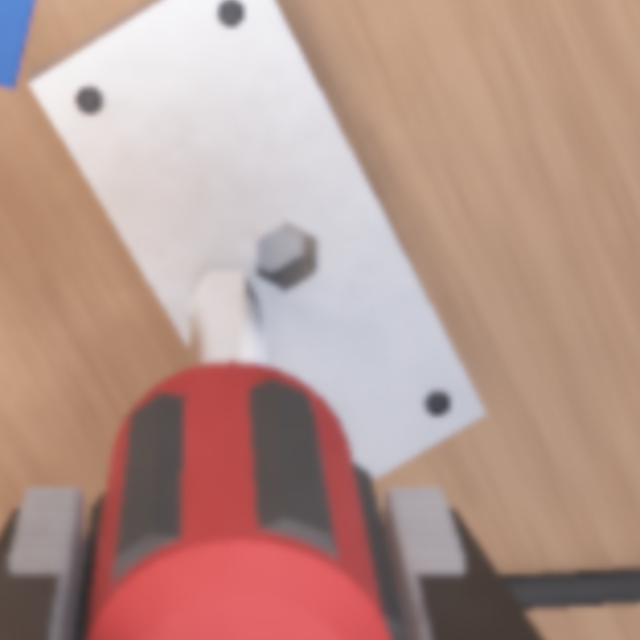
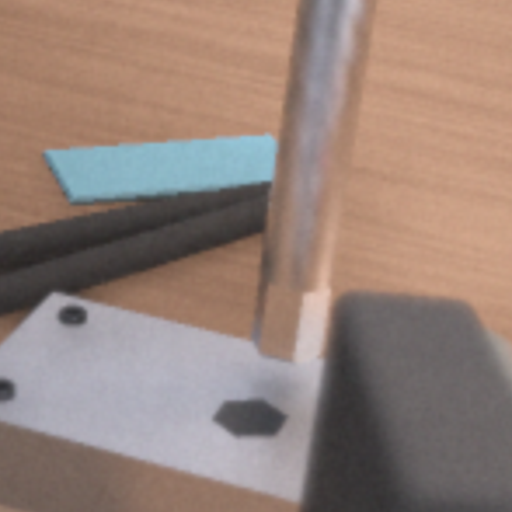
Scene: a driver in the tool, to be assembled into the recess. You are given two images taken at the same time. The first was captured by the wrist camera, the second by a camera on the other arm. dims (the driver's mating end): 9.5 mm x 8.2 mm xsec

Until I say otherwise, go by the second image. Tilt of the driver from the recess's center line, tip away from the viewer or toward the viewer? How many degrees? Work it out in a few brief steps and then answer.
Tip at (284, 350)
30 mm back along its center line: (318, 126)
If it were straight, that would be at (306, 136)
The difference has a component of 14.8 px away from the viewer
At about 3.21 px/mm, that's 14.8 / 3.21 = 4.6 mm
Its rear end leans asin(4.6 / 30) = 9° that way, so its tip points toward the viewer
Answer: Toward, 9°
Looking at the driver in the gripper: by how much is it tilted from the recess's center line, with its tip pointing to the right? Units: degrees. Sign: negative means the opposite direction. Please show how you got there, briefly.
Tip at (284, 350)
30 mm back along its center line: (318, 126)
If it were straight, that would be at (306, 136)
The difference has a component of 11.7 px to the right
At about 8.23 px/mm, that's 11.7 / 8.23 = 1.4 mm
Its rear end leans asin(1.4 / 30) = 3° that way, so its tip points to the left
Answer: -3
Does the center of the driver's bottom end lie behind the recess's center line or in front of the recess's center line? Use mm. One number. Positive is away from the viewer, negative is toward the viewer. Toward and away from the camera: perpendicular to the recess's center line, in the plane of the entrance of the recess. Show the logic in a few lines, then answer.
The second image: tip at (284, 350), recess at (250, 418)
The first image: tip at (225, 299), recess at (286, 256)
Let g be the gap along the axis, d the offset away from the second image's camera, and s the offset to the right in the second image
s ≈ 3.6 mm
In the second image it looks 9.0 mm out along the axis: 0.84 g + 0.54 d - 0.01 s = 9.0
In the first image it looks -9.9 mm across the axis (right is positive): -0.99 d - 0.1 s = -9.9
Solving: g = 4.6 mm, d = 9.6 mm
Answer: +9.6
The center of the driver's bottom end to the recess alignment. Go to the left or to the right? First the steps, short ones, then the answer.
Tip at (284, 350), recess at (250, 418)
Gap along the axis ≈ 4.5 mm
Pushed straight in, it lands at (281, 380)
Its miss has a component of 27.9 px to the right
Scale that way ≈ 7.83 px/mm
Offset = 27.9 / 7.83 = 3.6 mm
Answer: Left
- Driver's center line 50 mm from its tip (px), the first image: (230, 455)
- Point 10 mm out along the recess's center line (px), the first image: (301, 274)
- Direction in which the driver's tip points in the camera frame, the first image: [0.00, -0.46, 0.89]
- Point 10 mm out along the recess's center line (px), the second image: (256, 349)
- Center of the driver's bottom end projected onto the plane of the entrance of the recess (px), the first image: (220, 291)
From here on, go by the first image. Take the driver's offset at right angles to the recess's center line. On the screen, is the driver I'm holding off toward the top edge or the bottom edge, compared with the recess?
bottom
